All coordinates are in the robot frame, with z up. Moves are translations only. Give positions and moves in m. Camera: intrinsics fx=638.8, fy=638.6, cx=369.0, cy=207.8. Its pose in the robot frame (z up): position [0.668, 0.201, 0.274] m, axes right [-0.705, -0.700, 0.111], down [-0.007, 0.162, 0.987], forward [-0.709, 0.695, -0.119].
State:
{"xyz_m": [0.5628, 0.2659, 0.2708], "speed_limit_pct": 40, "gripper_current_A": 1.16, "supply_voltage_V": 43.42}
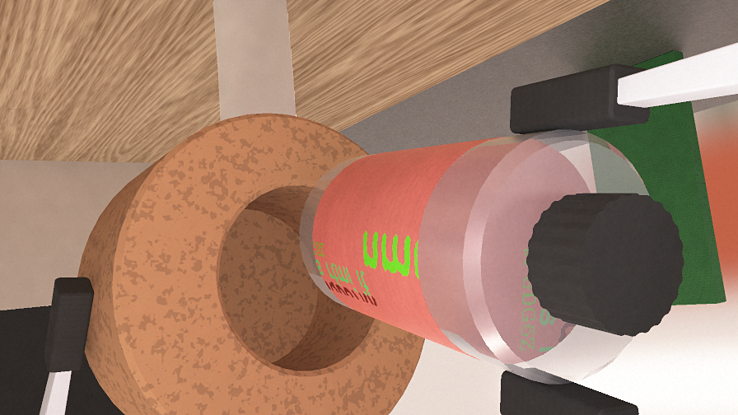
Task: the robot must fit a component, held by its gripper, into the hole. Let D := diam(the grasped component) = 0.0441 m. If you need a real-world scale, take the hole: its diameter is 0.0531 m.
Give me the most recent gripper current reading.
1.16 A
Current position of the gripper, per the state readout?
[0.5628, 0.2659, 0.2708]
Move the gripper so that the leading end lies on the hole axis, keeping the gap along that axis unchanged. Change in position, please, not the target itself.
[0.0146, 0.0021, 0.0100]
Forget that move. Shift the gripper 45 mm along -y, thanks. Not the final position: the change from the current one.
[0.0000, -0.0450, 0.0000]
